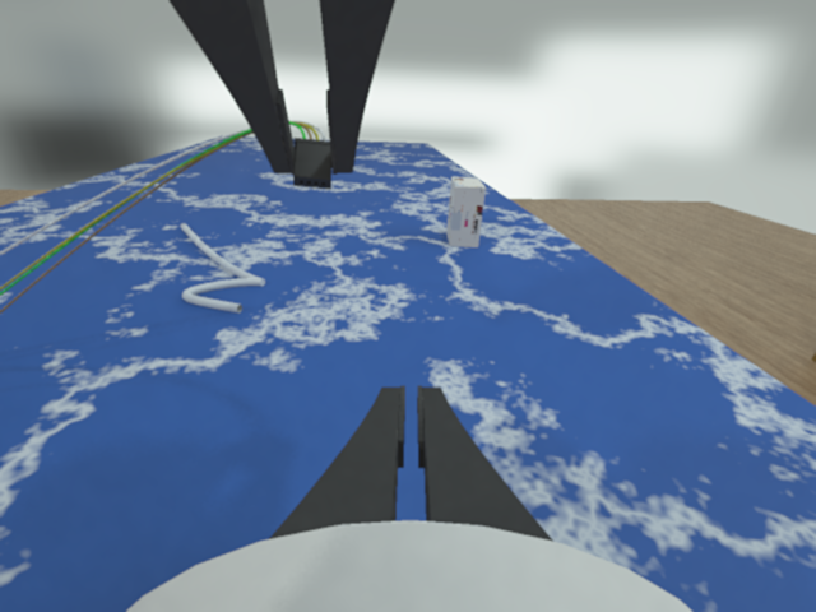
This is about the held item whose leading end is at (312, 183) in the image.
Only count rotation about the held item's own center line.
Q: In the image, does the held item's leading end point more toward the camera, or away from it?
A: Toward
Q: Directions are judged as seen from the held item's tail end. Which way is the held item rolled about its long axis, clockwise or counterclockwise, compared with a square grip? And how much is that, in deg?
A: 7 degrees counterclockwise
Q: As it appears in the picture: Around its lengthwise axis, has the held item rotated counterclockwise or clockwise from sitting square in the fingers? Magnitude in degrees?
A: 7 degrees clockwise
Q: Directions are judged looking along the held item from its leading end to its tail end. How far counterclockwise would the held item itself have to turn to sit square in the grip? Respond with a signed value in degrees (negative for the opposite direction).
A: 7
